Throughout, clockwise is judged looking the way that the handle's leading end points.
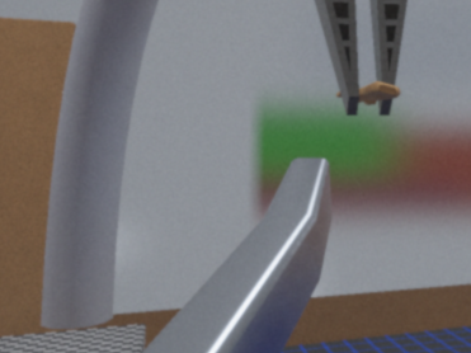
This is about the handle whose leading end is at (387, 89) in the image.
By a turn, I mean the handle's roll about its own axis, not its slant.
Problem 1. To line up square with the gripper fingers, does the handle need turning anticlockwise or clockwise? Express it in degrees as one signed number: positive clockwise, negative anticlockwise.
14

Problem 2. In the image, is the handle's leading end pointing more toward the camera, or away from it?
Toward
